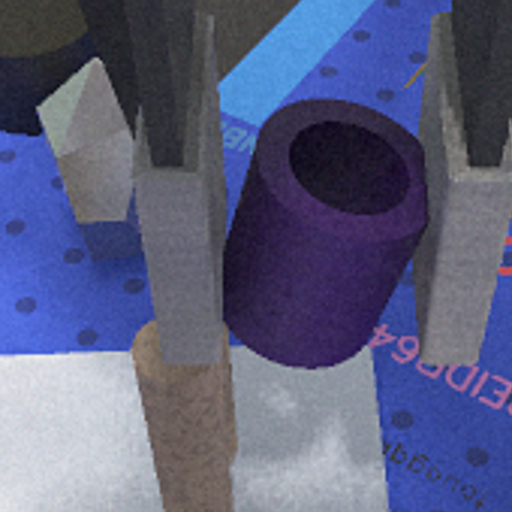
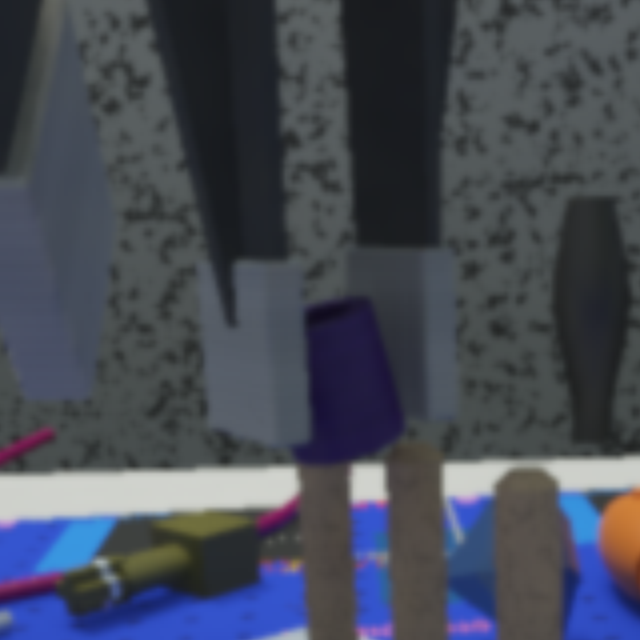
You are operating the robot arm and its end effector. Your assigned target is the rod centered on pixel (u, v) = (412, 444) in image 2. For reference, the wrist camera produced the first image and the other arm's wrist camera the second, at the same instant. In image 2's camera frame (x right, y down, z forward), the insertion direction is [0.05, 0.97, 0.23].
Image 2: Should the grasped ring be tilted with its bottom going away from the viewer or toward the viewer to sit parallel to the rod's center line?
toward

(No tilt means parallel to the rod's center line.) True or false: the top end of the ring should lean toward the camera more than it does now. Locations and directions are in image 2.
False

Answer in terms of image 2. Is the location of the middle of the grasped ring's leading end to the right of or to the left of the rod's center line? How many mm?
left, 9.6 mm

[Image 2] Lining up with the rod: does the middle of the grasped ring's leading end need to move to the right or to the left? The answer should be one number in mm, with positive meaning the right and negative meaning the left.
9.6

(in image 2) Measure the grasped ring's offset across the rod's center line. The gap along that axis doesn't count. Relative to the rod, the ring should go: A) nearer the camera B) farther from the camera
B

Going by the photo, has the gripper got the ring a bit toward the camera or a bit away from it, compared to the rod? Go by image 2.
A bit toward the camera, 9.3 mm.

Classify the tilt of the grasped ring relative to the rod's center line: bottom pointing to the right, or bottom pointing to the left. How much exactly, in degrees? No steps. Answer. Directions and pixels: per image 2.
right, 13°

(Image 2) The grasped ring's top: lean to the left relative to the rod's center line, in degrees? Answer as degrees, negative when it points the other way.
13
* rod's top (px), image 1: [173, 336]
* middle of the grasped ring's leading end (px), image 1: [295, 301]
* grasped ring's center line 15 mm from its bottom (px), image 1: [334, 204]
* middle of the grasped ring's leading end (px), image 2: [350, 442]
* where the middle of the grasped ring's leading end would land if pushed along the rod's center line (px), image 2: [351, 460]
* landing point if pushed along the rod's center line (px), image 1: [295, 318]

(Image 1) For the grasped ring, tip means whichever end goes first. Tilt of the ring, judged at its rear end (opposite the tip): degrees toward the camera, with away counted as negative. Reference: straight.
2°

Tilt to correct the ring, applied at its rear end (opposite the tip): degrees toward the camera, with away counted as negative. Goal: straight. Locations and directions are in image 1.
-2°
